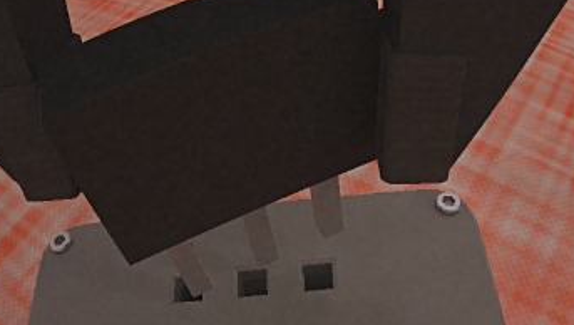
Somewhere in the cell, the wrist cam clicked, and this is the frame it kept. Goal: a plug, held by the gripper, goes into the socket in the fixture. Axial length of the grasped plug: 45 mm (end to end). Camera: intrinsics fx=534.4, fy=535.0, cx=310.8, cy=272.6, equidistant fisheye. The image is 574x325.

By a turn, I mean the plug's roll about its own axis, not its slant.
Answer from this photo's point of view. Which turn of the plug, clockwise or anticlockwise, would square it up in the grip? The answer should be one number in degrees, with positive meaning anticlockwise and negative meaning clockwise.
-24
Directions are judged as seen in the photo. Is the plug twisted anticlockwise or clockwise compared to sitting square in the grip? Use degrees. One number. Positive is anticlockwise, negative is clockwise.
24
